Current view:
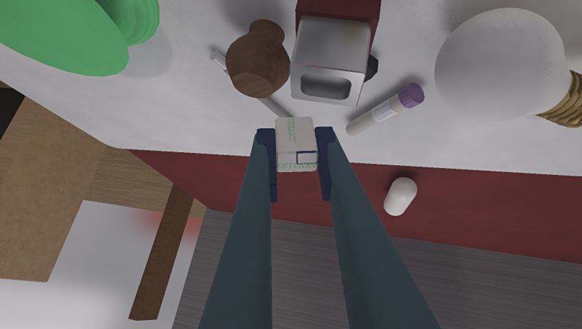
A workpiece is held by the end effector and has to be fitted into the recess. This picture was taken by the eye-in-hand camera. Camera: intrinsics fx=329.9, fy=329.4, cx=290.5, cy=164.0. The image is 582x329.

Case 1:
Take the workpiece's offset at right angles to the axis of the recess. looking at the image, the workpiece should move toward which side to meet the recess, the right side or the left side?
the right side
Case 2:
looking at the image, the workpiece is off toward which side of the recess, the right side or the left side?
the left side
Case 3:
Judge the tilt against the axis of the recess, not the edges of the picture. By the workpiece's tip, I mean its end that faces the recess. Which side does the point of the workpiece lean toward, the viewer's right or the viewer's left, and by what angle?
The viewer's left, 11°
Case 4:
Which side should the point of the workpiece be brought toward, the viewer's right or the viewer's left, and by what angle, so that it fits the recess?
The viewer's right, 11°
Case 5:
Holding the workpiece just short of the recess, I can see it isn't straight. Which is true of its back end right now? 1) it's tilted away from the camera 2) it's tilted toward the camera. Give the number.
2
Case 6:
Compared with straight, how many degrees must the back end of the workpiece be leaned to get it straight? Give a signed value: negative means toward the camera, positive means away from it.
+26°
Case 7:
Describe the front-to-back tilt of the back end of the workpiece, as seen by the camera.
Leaning toward the camera
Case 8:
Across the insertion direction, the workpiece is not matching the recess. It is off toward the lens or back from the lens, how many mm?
Back from the lens, 8.7 mm.
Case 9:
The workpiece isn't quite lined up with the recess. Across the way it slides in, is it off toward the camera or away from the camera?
away
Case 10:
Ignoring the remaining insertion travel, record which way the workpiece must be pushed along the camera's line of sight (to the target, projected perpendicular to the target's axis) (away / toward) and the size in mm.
Toward, 8.7 mm
